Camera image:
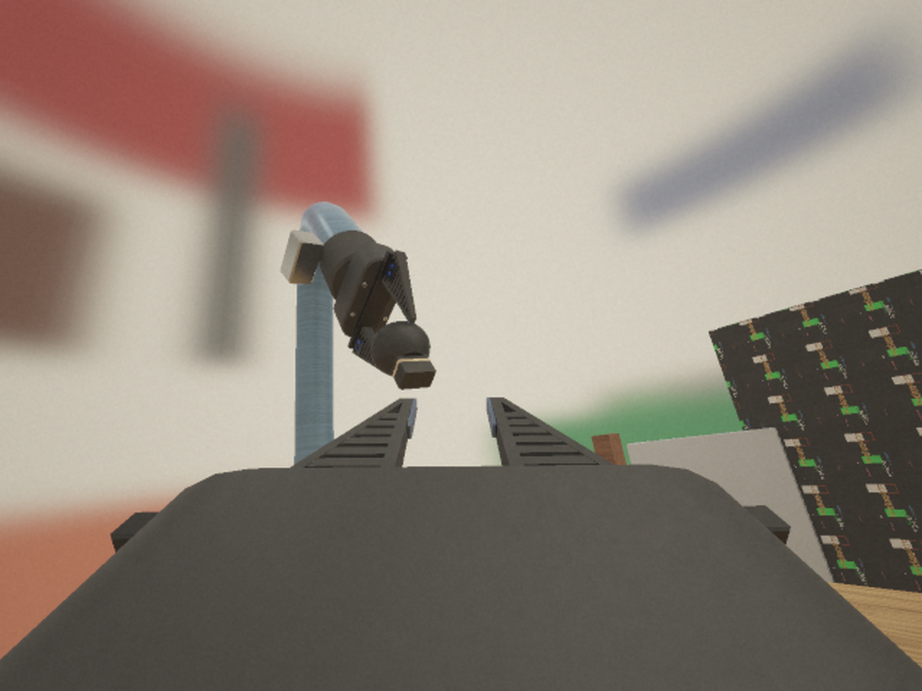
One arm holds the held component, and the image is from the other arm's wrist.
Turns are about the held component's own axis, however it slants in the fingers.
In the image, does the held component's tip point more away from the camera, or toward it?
Toward
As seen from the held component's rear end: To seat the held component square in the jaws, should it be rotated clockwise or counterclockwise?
Counterclockwise
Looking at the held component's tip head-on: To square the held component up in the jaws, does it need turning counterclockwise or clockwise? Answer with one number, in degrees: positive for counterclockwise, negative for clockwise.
-8.4
